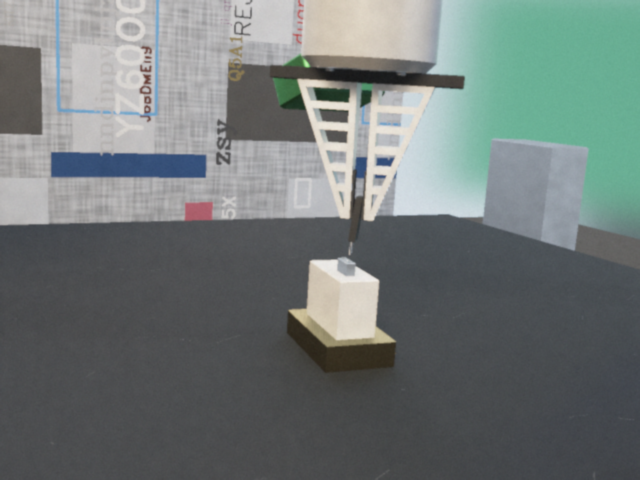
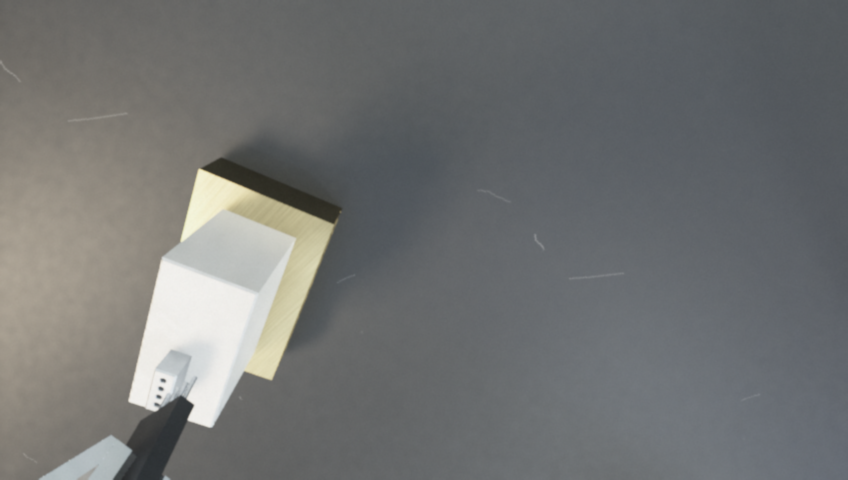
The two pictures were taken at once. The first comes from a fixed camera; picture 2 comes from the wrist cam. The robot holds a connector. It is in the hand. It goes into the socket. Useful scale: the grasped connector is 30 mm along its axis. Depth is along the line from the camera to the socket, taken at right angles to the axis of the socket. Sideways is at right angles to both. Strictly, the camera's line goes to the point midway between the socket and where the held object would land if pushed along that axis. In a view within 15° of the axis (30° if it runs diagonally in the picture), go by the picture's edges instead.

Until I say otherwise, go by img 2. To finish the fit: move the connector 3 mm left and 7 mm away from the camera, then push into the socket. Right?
No. Swing the connector's back end 6.1° left, pivoting on its tip. Twist it 31.4° counterclockwise, as seen from its back end. Then make that move, and guide it straight in.
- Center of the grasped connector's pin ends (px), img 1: (350, 253)
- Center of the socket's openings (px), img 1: (346, 260)
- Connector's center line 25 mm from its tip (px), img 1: (358, 205)
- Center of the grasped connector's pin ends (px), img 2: (181, 386)
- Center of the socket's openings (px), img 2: (159, 393)
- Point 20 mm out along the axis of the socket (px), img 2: (97, 474)
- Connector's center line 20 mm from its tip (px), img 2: (135, 473)
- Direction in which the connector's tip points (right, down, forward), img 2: [-0.09, -0.46, 0.88]
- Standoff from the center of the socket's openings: 2 mm
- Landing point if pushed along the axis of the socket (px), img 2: (186, 379)
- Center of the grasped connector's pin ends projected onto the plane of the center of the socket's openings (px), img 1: (350, 257)
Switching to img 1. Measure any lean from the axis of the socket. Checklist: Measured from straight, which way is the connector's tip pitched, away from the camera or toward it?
The tip is pitched 2.2° toward the camera.
